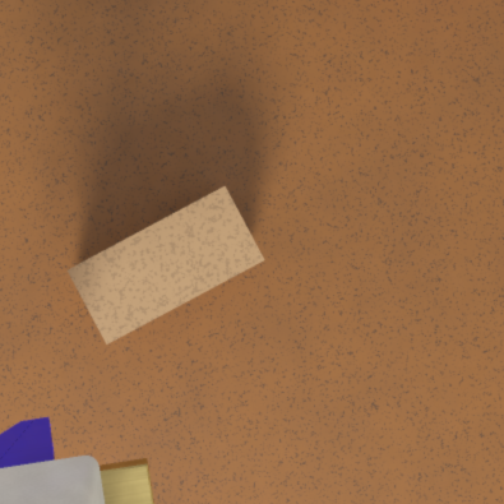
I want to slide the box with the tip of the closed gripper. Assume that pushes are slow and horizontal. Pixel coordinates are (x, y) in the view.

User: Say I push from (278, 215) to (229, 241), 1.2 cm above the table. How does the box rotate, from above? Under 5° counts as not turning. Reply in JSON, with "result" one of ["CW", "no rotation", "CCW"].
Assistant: {"result": "no rotation"}
